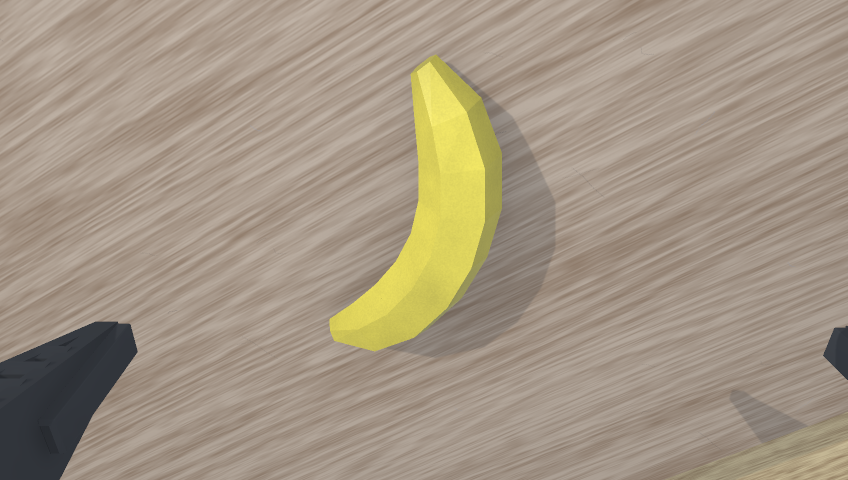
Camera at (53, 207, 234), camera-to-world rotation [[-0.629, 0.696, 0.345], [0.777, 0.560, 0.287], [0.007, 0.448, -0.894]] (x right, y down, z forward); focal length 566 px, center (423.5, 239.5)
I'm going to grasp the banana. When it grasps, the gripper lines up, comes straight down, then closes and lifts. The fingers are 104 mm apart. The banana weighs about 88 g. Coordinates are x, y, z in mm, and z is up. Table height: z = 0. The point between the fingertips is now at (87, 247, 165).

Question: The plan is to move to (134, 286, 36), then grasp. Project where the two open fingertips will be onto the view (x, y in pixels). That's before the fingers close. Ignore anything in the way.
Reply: (315, 267) and (574, 269)

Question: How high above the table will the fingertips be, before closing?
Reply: 36 mm

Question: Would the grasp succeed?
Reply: No

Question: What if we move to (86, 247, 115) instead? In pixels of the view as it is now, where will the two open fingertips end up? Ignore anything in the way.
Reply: (236, 201) and (692, 204)

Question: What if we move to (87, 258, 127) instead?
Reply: (261, 254) and (743, 258)

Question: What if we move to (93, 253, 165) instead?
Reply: (151, 381) and (818, 384)

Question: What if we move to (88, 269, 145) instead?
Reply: (282, 335) and (818, 338)
